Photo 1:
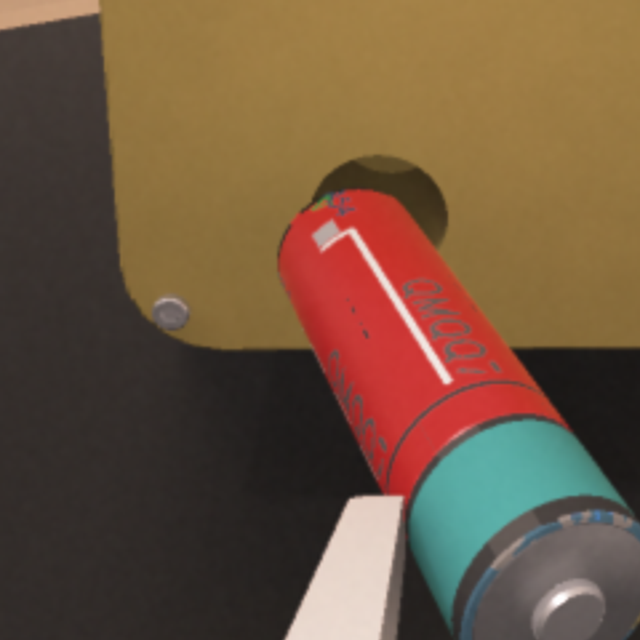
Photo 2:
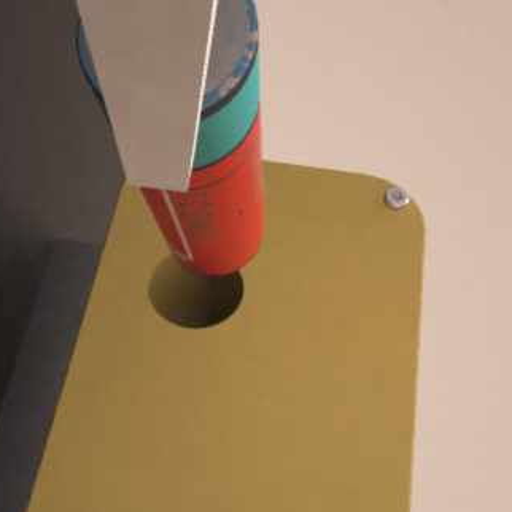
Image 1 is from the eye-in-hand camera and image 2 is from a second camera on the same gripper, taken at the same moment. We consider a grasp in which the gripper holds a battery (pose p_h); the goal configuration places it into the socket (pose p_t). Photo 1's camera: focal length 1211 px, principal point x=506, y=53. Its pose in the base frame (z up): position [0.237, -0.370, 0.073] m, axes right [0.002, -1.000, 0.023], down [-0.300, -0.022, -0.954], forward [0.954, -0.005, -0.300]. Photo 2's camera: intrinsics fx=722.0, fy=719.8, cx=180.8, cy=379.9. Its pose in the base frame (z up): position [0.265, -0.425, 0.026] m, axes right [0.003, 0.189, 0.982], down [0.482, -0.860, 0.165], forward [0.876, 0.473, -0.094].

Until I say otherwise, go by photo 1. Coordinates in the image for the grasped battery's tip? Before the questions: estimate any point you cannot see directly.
x=346, y=250
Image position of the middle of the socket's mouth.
x=378, y=219
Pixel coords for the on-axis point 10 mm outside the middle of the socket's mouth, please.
x=373, y=261
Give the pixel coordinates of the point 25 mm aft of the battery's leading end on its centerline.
x=432, y=390
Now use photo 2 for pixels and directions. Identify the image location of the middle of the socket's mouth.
x=195, y=287
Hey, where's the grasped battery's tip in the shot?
x=214, y=229
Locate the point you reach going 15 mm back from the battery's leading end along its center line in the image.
x=205, y=192
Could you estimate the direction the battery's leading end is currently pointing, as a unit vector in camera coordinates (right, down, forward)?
[0.12, 0.10, 0.99]
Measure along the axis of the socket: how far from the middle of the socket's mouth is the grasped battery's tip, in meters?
0.0119 m
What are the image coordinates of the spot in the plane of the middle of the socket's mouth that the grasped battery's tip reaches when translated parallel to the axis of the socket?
x=212, y=276
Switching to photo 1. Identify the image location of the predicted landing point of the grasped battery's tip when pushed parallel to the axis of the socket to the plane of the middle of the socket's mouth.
x=355, y=200
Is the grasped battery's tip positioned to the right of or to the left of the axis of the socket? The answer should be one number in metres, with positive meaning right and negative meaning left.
-0.0029
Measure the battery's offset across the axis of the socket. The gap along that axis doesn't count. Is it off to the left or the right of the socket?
left
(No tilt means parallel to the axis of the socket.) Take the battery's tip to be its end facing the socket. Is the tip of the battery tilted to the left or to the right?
The tip is tilted to the left.
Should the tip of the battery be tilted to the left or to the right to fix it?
The tip should be tilted to the right.
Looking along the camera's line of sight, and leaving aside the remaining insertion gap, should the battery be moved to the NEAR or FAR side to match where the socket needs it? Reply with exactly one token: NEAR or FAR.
FAR
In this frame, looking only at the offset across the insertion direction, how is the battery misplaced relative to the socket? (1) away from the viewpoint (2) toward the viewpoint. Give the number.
2
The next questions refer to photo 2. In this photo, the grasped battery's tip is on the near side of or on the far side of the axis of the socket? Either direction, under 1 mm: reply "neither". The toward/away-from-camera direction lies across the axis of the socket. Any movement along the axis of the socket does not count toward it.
far side
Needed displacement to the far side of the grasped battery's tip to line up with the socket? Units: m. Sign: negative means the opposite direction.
-0.0022
